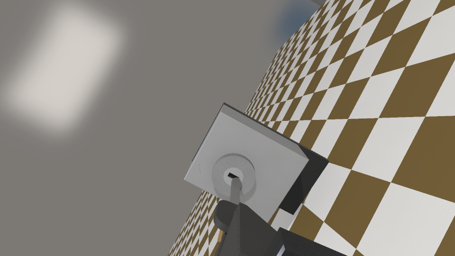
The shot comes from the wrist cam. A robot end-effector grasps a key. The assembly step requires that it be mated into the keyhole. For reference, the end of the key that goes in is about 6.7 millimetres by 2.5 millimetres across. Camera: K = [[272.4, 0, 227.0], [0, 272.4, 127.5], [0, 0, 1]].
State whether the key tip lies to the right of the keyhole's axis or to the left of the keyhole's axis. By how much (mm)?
2 mm right
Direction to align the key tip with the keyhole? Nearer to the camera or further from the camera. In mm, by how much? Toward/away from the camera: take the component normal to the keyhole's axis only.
1 mm nearer
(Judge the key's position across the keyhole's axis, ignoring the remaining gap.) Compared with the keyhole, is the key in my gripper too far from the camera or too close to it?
It's too far from the camera.
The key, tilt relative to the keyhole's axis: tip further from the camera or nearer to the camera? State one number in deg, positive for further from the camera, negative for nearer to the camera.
-2
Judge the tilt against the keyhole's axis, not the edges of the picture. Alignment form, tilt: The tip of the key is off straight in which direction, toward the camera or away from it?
The tip is off straight by 2° toward the camera.
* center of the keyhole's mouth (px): [233, 176]
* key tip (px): [237, 179]
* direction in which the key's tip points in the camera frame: [0.05, -0.26, 0.97]
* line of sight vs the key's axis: 26°
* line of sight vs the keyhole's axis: 23°
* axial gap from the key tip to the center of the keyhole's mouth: 2 mm
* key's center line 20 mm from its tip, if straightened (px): [237, 194]
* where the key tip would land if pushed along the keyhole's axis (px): [237, 178]
